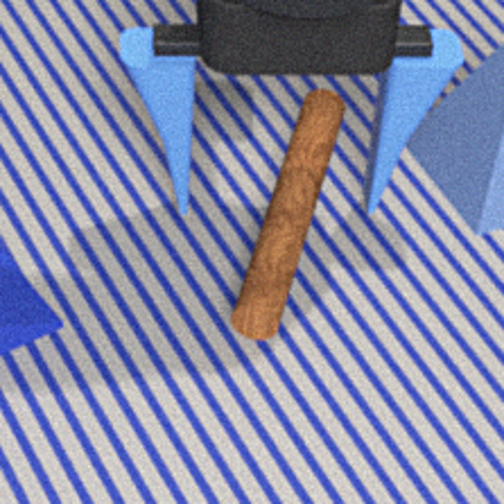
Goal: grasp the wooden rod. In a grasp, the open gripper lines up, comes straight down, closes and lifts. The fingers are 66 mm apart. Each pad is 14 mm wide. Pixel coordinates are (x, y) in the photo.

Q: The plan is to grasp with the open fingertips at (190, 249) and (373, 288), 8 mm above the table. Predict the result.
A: It's held firmly, and lifts cleanly.
